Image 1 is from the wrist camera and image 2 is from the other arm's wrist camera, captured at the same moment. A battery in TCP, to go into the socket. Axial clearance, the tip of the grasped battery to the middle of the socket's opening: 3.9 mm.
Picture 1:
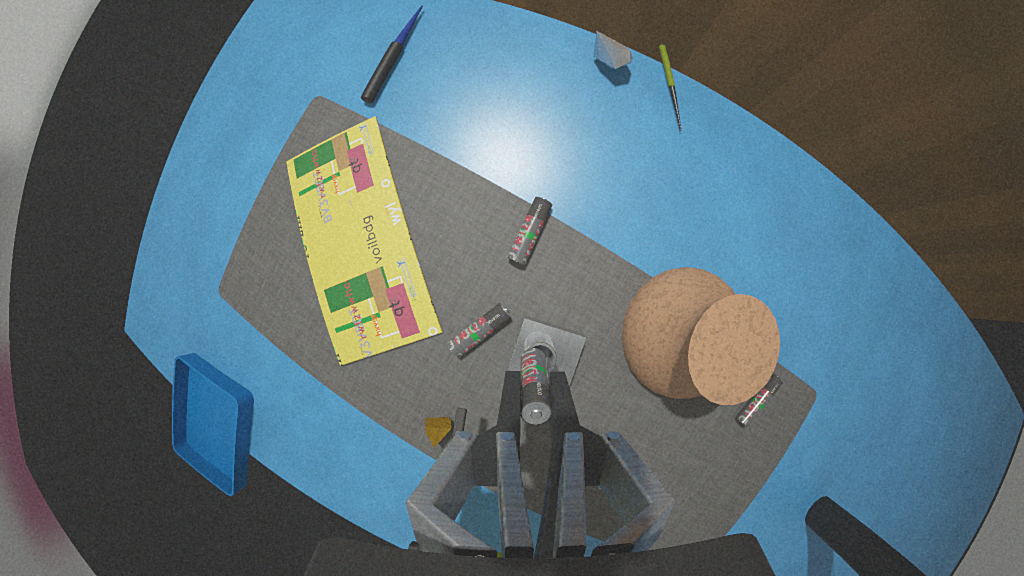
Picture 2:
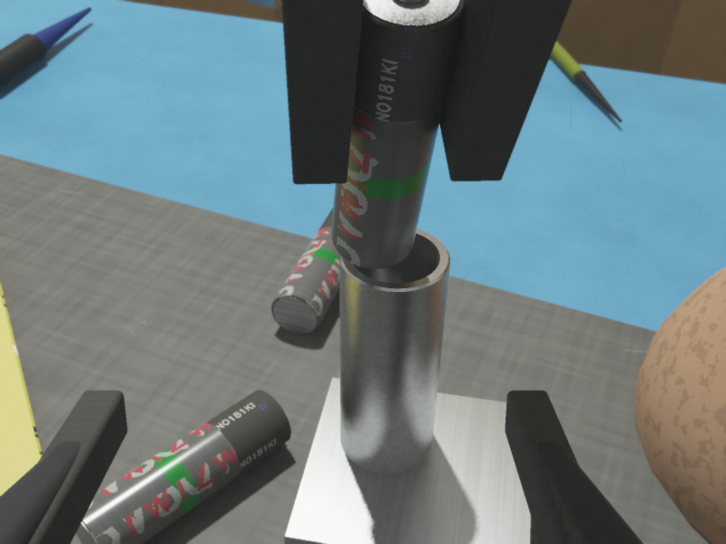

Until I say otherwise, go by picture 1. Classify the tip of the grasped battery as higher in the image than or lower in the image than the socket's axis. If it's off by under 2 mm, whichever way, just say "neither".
neither
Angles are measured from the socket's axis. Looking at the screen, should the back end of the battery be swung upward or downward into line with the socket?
upward
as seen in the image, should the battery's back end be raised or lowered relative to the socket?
it should be raised.
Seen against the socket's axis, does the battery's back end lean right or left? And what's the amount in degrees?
Right, 1°
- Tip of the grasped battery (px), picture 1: (533, 359)
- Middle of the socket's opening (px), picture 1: (540, 358)
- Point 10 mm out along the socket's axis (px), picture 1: (540, 362)
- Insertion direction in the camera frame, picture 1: [0.05, 0.00, 1.00]
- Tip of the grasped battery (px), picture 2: (372, 236)
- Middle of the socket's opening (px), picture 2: (395, 255)
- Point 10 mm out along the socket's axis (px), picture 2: (397, 207)
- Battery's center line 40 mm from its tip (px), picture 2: (398, 55)
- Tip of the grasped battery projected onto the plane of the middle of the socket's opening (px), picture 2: (372, 254)
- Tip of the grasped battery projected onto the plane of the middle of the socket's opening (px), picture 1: (533, 357)
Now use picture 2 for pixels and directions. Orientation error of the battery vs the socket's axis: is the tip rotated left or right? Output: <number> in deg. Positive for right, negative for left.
-4
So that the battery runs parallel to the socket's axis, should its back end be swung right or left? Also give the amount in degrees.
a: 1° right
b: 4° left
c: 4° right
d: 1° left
b
